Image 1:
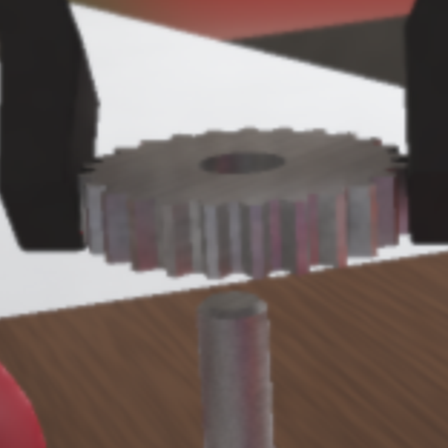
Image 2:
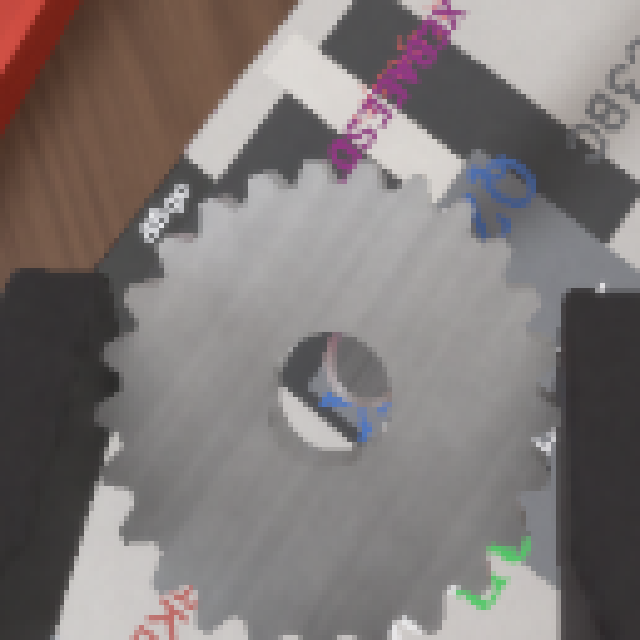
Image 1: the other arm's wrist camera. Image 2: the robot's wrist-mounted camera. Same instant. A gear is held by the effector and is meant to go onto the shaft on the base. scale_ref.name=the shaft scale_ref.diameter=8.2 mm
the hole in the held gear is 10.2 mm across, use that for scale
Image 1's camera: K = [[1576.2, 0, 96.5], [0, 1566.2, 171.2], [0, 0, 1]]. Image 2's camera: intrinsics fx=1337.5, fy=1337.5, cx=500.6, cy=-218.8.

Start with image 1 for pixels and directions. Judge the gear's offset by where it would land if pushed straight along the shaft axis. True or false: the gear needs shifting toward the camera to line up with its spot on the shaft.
True
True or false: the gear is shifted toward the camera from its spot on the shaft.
False
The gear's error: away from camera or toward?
Away from the camera.
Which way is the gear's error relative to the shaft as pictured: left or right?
Right
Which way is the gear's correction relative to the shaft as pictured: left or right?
Left
